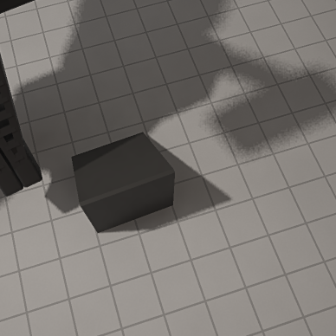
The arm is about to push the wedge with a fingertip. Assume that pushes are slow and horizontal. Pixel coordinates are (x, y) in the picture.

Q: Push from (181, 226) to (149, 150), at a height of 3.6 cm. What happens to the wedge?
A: It slides, and turns counterclockwise by about 45° (seen from above).

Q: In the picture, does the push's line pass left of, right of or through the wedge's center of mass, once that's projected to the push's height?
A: Right of it

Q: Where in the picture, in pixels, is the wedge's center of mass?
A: (122, 181)

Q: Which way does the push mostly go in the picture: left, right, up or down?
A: up
